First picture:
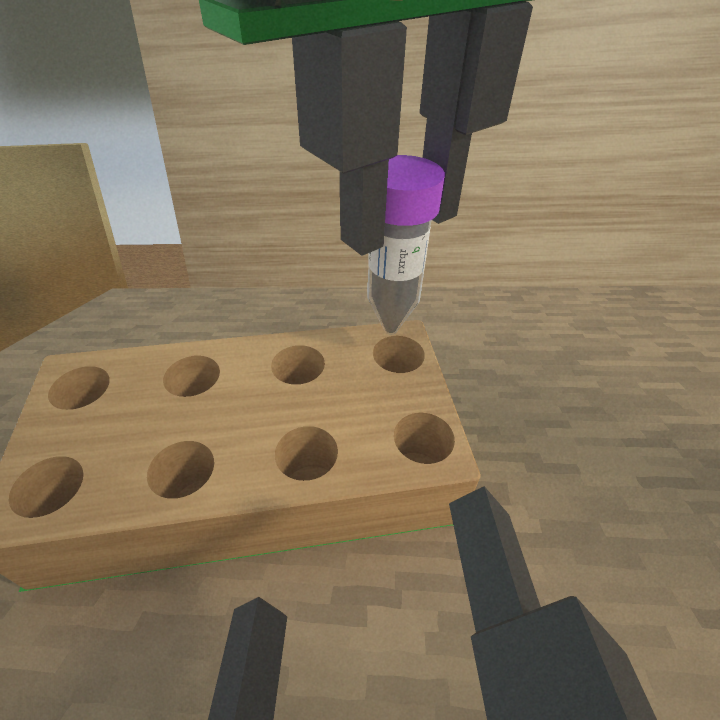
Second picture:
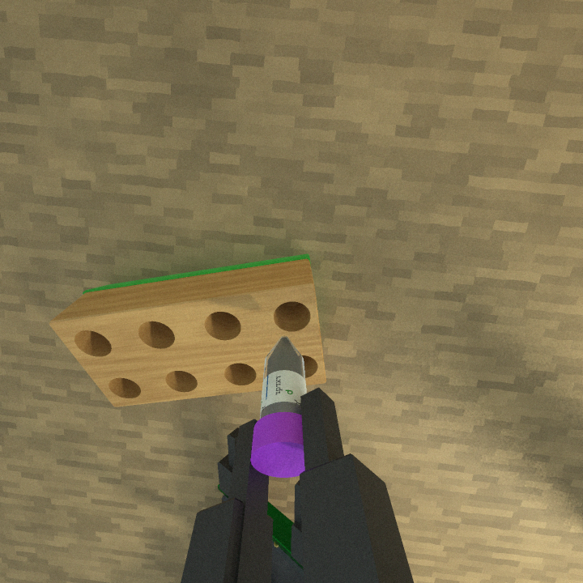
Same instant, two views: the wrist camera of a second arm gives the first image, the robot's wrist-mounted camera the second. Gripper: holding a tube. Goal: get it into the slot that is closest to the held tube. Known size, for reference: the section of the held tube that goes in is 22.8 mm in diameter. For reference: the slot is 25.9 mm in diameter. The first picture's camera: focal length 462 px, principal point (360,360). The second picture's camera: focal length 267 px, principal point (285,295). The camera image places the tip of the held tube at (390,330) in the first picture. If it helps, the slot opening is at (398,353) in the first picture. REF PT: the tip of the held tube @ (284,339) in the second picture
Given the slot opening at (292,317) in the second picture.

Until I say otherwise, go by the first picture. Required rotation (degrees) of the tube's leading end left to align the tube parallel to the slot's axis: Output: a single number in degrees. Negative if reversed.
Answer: 0
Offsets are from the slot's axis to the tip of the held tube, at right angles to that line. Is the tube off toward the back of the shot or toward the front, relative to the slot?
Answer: Toward the front
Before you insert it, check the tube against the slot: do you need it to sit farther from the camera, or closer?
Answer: Farther
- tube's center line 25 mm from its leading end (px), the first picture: (394,287)
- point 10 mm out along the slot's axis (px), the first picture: (400,339)
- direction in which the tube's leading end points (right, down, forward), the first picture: [-0.02, 0.69, 0.73]
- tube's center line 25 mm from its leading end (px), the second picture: (284,368)
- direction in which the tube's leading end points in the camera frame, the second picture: [0.00, -0.52, 0.85]
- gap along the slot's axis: 19.0 mm
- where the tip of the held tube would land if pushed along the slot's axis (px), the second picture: (284,321)
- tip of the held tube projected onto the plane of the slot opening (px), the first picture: (388,358)
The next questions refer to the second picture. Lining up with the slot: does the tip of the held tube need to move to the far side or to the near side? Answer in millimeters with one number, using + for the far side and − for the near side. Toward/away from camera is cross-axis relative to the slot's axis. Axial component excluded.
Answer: -3.6
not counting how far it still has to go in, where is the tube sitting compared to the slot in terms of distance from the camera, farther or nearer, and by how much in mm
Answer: farther, 3.6 mm
